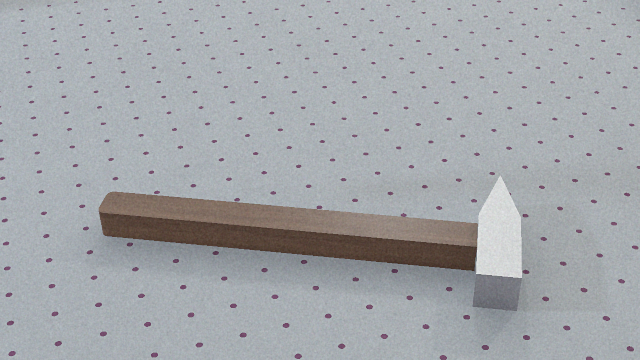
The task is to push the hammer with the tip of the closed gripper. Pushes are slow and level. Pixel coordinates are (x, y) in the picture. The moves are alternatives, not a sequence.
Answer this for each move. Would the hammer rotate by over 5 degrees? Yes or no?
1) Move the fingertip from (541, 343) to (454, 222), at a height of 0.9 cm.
Yes
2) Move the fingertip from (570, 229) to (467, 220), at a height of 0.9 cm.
Yes
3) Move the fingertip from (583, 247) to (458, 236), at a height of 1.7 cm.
No
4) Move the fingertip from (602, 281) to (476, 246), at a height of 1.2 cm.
No
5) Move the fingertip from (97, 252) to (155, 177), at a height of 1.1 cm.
Yes
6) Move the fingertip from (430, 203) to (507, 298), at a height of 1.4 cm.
Yes
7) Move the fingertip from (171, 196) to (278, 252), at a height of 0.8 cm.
Yes
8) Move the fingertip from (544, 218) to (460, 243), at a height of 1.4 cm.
No
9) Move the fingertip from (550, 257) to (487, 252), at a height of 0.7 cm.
No
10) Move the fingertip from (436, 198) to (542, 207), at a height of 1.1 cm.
Yes
